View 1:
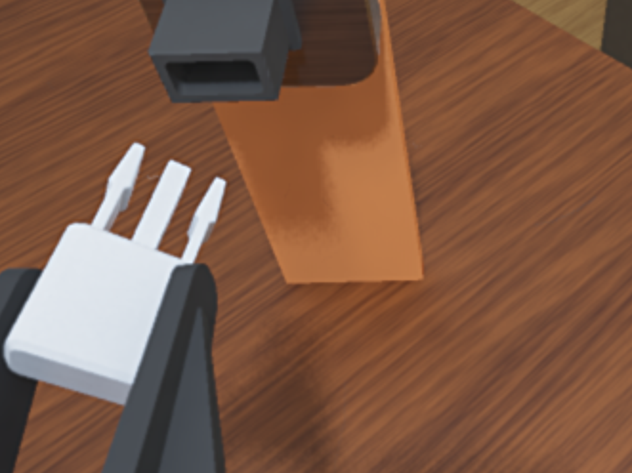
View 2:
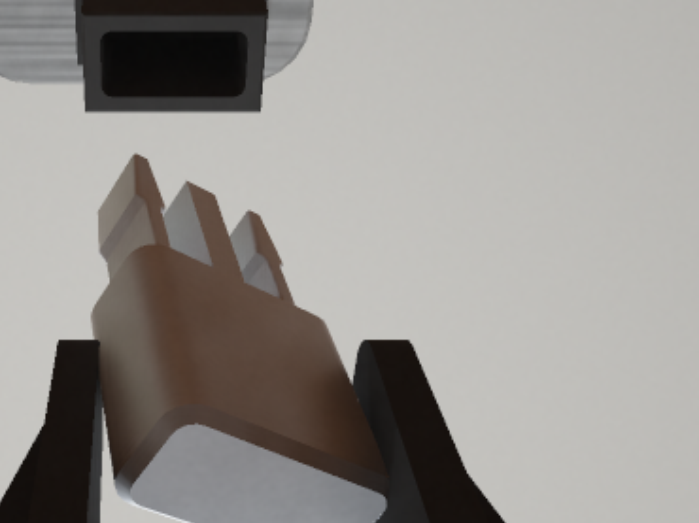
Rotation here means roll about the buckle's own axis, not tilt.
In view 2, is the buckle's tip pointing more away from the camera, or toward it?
Away
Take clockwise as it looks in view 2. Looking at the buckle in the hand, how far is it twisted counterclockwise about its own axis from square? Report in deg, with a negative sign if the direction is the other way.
-31
